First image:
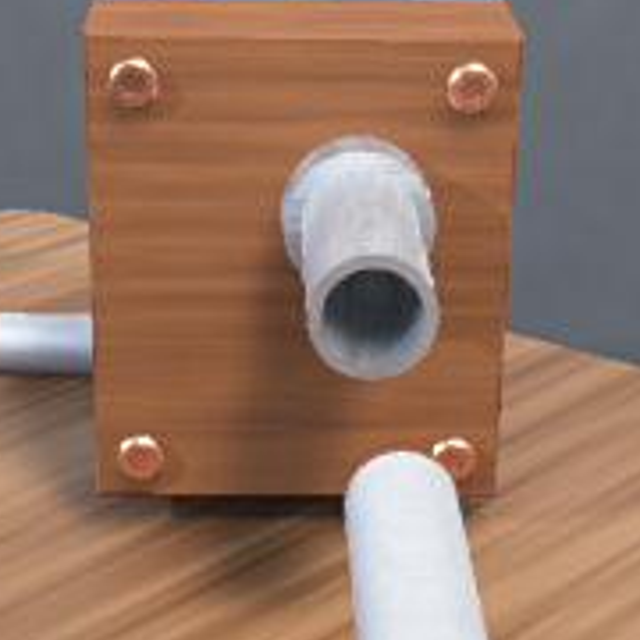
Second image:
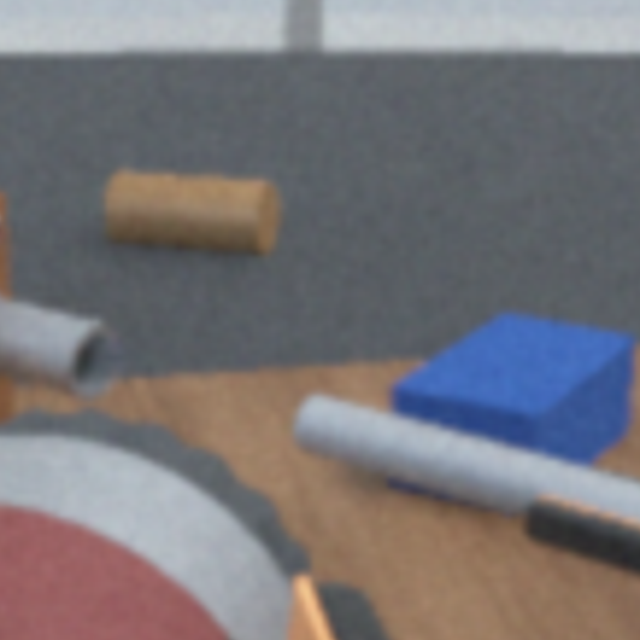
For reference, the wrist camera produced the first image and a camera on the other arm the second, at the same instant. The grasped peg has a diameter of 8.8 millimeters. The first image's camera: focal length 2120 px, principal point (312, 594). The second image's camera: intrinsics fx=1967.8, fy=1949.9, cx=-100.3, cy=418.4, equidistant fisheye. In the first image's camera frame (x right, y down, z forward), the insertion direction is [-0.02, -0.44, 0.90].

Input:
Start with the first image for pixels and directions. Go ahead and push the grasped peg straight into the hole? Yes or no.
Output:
Yes. It's lined up and straight, so slide it straight in.
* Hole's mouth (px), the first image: (373, 317)
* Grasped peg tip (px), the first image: (401, 504)
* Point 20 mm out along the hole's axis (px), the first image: (384, 391)
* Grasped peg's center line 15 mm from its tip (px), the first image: (413, 587)
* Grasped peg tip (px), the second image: (312, 424)
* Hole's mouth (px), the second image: (95, 363)
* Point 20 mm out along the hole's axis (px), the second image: (187, 388)
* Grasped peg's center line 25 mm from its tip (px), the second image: (450, 463)
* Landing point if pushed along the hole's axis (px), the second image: (95, 363)
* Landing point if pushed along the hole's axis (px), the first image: (373, 318)

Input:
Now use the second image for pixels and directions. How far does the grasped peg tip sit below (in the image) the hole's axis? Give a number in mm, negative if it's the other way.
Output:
0.0
